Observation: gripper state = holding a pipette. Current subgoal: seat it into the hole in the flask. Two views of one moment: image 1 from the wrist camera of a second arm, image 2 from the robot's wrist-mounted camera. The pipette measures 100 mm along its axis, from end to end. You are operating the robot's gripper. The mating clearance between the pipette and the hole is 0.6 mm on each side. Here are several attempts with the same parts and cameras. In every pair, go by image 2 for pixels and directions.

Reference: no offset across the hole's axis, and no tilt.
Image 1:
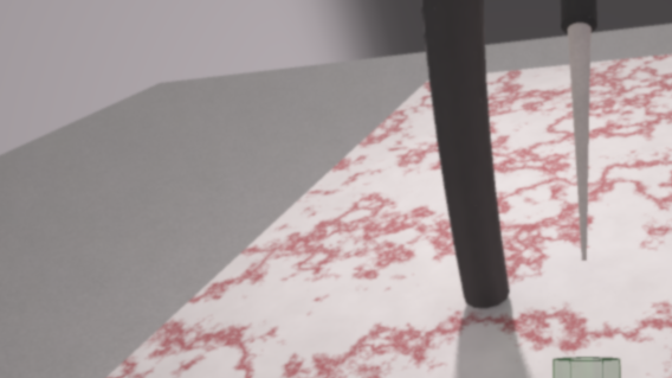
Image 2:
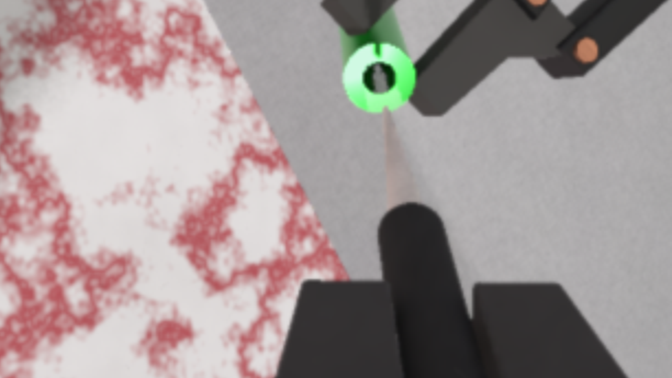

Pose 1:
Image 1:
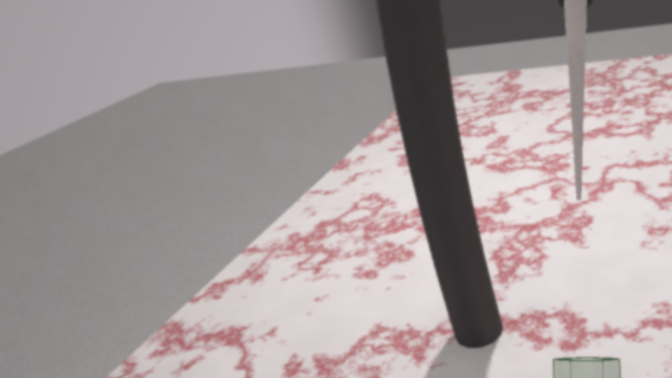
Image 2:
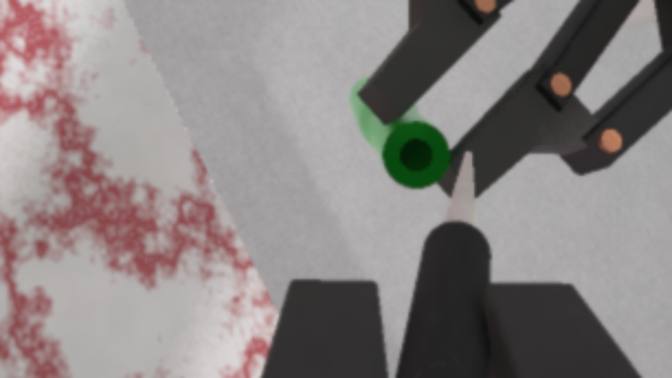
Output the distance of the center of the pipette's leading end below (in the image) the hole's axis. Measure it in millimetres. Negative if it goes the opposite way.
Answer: -3
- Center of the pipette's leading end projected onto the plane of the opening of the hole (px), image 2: (447, 136)
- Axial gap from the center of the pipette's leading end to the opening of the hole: 29 mm

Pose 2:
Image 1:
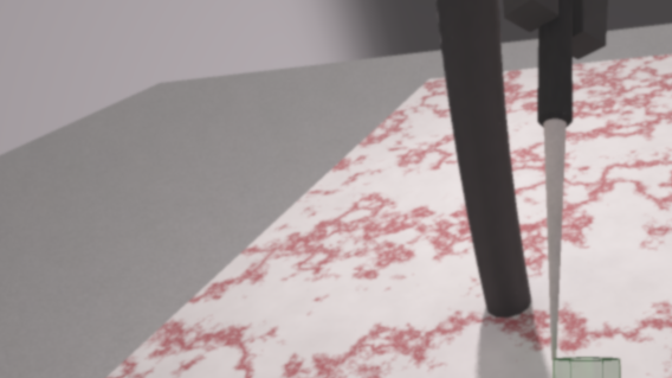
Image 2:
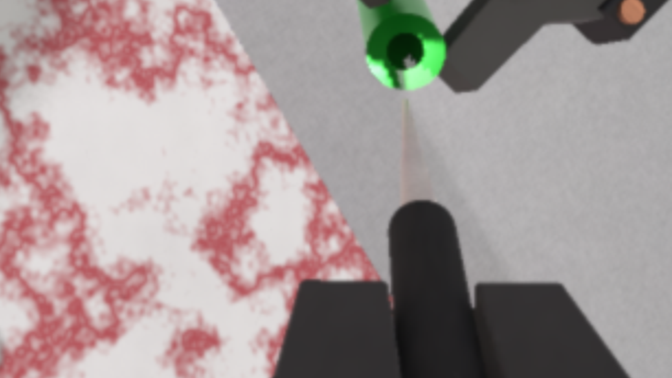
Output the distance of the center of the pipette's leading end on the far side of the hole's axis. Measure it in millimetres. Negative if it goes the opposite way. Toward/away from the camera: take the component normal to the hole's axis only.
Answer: 8
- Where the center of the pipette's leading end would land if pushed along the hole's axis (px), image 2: (405, 100)
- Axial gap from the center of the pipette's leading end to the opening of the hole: 0 mm

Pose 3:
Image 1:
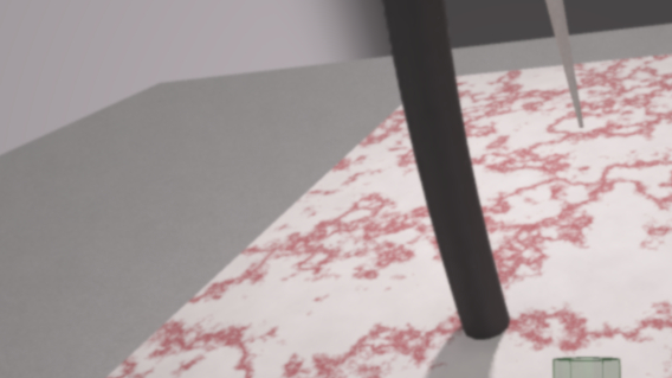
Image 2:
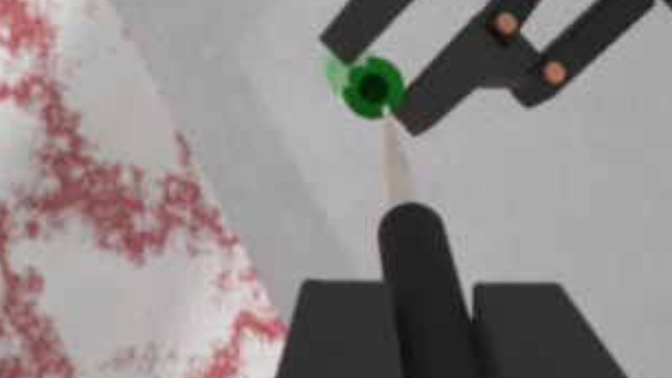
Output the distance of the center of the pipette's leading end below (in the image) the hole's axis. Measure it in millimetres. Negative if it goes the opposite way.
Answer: 1
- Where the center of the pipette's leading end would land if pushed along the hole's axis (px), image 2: (368, 92)
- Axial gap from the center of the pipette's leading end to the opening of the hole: 48 mm

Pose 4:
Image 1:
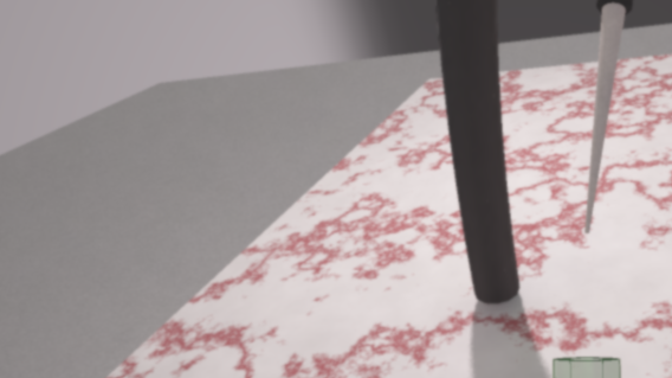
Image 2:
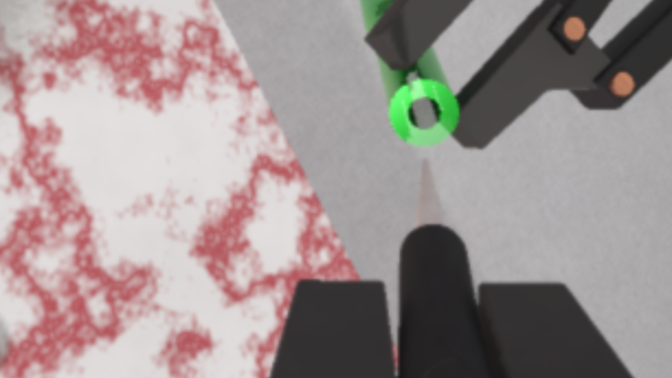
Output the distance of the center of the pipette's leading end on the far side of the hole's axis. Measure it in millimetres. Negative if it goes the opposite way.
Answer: 0
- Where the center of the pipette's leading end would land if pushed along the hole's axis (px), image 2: (413, 116)
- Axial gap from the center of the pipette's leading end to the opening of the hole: 25 mm
